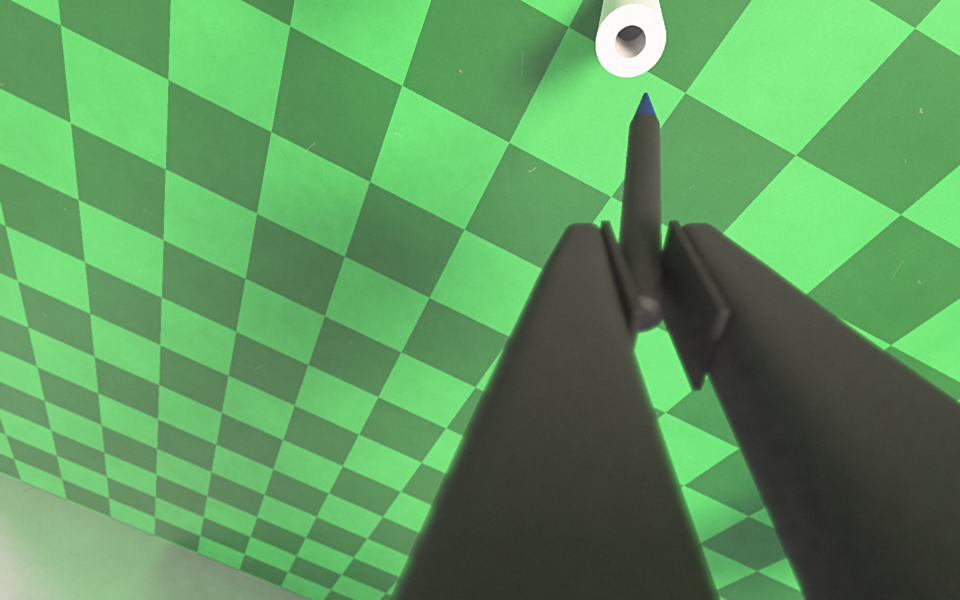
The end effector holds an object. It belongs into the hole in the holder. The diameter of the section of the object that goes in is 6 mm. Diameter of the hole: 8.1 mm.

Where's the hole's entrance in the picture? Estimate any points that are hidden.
(630, 41)

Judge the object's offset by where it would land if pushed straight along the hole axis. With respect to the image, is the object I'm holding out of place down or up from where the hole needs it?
down

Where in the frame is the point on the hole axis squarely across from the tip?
(630, 58)

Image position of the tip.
(645, 94)

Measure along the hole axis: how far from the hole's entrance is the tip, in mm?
Hard to tell from nearly end-on: about 3 to 20 mm. A side view would help.

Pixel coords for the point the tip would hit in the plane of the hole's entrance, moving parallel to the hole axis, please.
(644, 75)

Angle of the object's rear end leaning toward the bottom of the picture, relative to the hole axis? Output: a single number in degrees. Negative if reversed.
+2

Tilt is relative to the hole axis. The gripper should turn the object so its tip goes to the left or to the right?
So the tip goes to the left.

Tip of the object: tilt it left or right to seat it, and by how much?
Left by 2°
